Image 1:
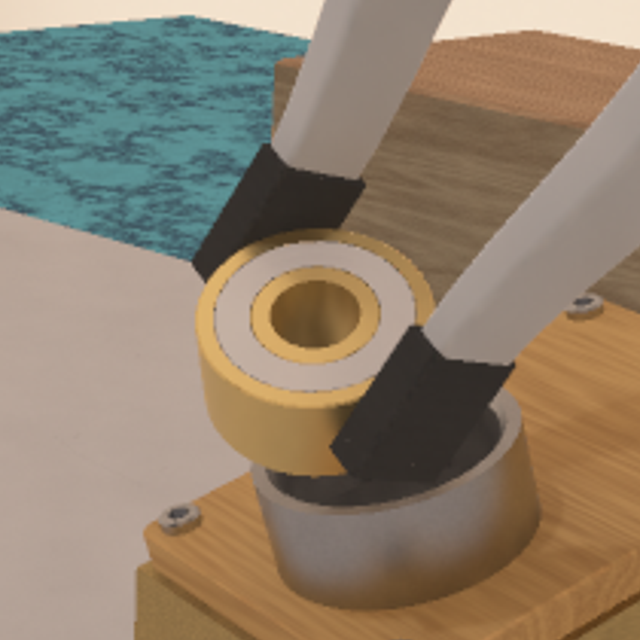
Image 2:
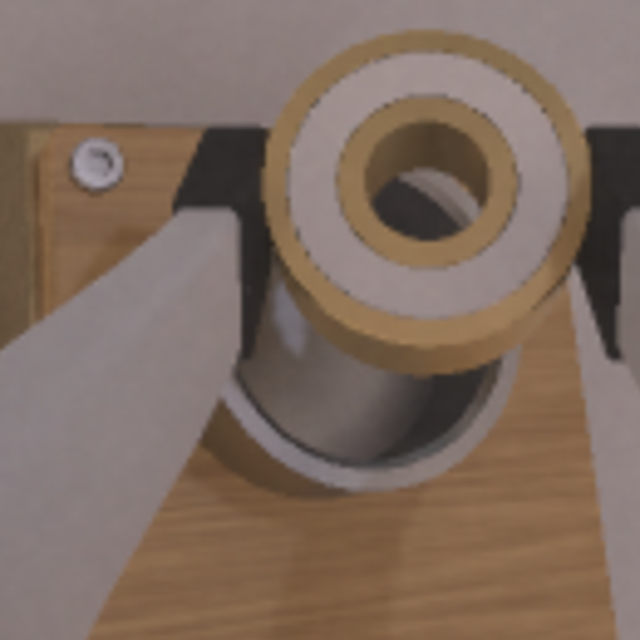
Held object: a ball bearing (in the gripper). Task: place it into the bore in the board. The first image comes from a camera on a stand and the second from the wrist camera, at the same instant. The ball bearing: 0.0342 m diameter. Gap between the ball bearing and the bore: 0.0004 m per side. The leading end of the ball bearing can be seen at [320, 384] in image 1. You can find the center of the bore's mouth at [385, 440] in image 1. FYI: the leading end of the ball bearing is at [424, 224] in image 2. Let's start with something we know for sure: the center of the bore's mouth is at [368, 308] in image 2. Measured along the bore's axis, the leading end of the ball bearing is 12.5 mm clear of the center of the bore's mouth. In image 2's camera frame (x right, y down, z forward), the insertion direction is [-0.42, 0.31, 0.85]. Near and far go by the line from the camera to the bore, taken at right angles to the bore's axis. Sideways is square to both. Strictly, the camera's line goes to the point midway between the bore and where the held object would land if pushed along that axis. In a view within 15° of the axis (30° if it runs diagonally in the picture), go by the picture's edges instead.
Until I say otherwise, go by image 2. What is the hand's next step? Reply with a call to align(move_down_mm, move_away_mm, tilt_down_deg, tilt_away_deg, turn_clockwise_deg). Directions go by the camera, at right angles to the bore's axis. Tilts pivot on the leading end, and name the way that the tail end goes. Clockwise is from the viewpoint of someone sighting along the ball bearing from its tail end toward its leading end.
align(5.9, -4.7, 13, 21, 0)
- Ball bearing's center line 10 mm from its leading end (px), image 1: [317, 340]
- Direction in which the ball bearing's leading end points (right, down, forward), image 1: [-0.02, 0.64, 0.77]
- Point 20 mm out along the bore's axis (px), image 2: [444, 274]
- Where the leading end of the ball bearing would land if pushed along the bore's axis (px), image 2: [379, 248]
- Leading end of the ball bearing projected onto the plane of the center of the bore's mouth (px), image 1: [338, 456]
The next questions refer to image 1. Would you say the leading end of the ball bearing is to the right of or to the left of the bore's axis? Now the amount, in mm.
Left, 7.4 mm
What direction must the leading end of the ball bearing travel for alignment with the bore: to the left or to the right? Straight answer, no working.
Right
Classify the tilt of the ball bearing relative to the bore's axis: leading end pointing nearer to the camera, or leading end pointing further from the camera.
Further
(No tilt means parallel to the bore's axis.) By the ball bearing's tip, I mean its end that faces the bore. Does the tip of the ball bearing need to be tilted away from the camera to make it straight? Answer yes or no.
no
